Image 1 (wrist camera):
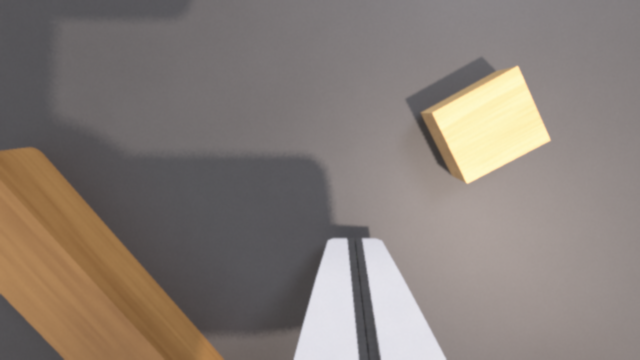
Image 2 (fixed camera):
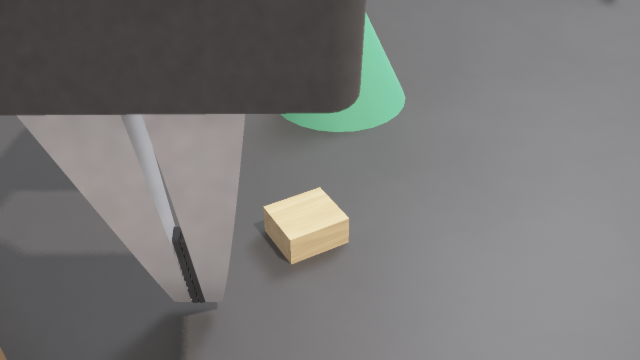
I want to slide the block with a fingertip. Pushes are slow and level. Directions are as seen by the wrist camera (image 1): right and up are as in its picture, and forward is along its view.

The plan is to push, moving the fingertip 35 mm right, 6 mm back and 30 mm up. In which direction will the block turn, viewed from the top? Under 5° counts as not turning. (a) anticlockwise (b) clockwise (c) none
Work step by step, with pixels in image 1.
The push goes from [354, 243] to [467, 151].
In image 1, it goes mostly right.
The center of mass is at [482, 125].
The push's line passes below the center of mass.
Pushing right, below the center of mass, turns it counterclockwise.
Answer: a
